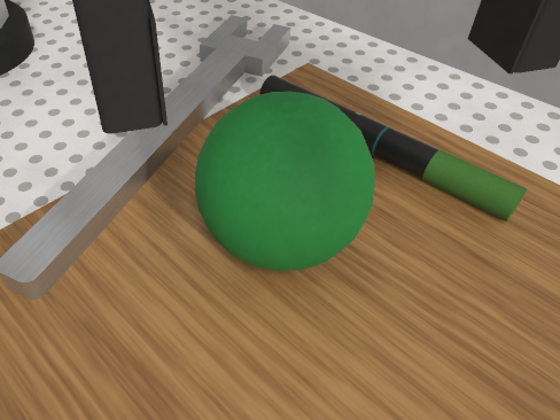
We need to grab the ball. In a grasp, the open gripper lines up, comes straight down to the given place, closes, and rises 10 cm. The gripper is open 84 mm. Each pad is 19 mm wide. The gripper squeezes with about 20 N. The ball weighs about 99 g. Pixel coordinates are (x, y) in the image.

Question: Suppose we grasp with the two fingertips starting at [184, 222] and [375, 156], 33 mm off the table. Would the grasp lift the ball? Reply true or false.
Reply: true
